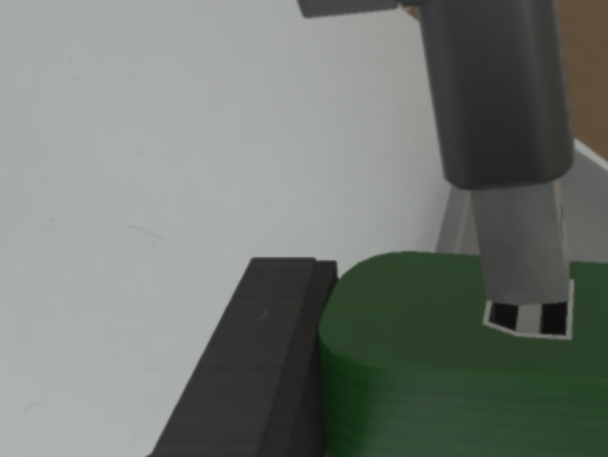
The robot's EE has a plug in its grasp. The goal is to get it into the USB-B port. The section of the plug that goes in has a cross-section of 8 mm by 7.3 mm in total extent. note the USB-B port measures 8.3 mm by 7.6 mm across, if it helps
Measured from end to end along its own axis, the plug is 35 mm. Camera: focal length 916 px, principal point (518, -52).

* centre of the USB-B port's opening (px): (529, 305)
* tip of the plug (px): (529, 281)
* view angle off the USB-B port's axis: 53°
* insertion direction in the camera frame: [-0.01, 0.96, 0.27]
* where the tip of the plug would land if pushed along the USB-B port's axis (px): (528, 345)
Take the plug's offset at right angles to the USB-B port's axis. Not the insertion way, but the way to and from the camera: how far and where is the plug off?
5.8 mm too close to the camera
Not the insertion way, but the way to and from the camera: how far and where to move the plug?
5.8 mm farther from the camera
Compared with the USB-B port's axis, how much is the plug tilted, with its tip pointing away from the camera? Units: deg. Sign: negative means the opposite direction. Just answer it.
-5
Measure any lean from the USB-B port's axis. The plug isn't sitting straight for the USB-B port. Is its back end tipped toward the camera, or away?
Away
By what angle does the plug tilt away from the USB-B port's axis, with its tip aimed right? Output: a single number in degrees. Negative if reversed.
8
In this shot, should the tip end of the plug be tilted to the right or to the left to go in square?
It should be tilted to the left.
